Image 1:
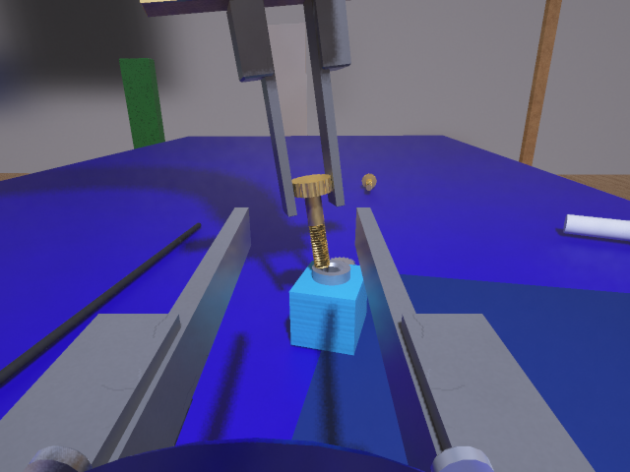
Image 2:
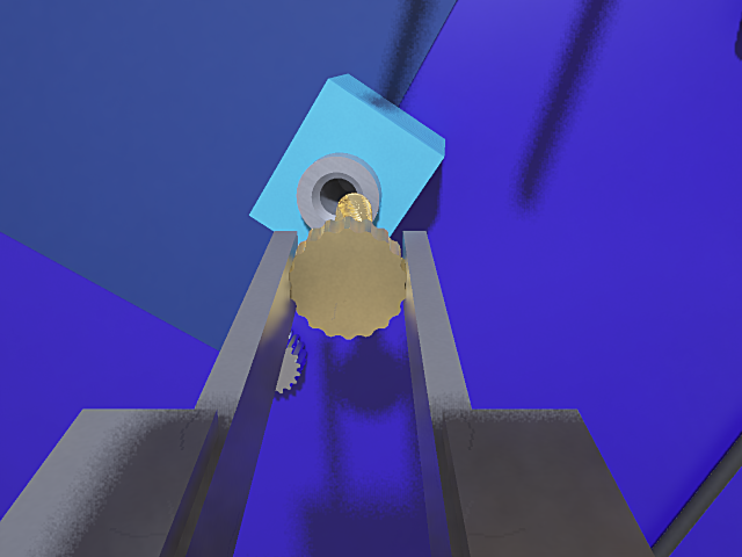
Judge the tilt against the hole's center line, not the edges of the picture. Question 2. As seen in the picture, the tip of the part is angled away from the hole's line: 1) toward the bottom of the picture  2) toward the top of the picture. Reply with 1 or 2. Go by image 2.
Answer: 2
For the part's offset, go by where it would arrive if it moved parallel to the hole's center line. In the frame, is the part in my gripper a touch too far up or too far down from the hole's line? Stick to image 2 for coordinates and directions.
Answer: down
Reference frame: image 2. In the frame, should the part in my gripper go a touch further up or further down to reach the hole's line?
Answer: up
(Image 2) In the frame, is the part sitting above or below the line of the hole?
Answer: Below
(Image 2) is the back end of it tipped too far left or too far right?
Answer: right
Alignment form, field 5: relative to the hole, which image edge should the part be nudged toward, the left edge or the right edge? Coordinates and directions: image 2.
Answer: Left edge
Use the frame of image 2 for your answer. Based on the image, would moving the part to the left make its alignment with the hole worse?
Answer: No
